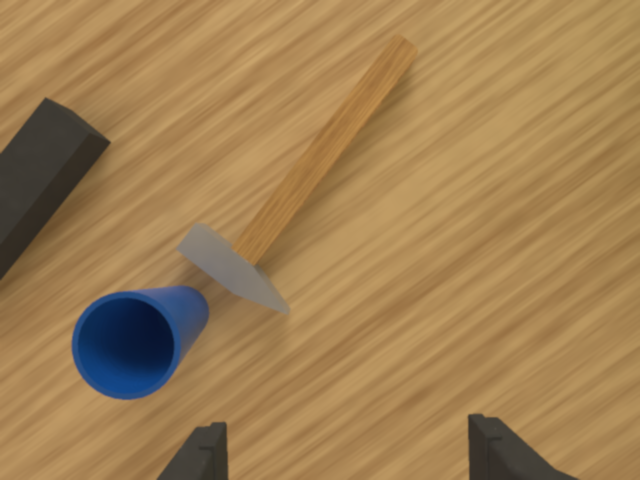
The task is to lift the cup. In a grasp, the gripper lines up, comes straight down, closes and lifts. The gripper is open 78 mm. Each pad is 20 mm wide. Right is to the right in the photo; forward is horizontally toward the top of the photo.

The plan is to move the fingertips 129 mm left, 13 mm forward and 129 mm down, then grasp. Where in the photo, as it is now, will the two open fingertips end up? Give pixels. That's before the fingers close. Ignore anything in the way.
(72, 324) and (193, 320)

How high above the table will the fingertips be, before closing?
56 mm

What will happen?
A finger hits the cup on the way in.

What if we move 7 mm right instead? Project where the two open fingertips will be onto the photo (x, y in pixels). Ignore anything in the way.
(249, 456) and (489, 448)
